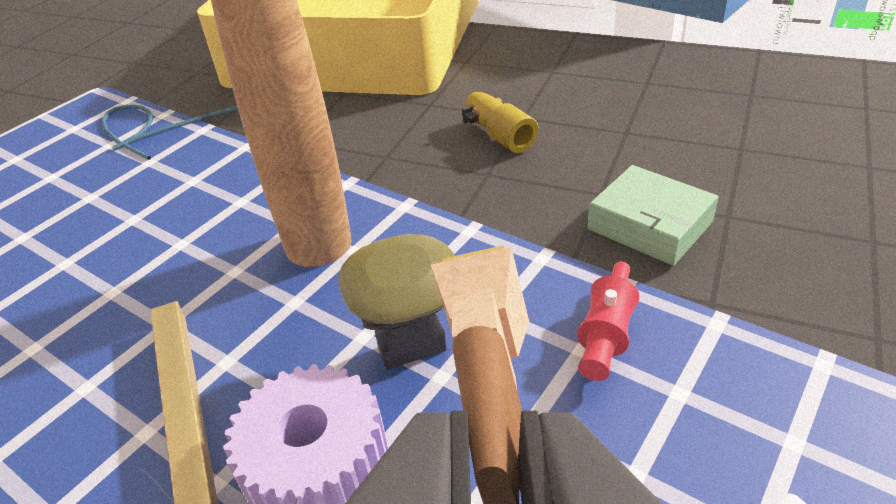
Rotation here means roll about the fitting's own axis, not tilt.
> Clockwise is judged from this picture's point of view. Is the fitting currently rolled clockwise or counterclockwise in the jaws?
Counterclockwise
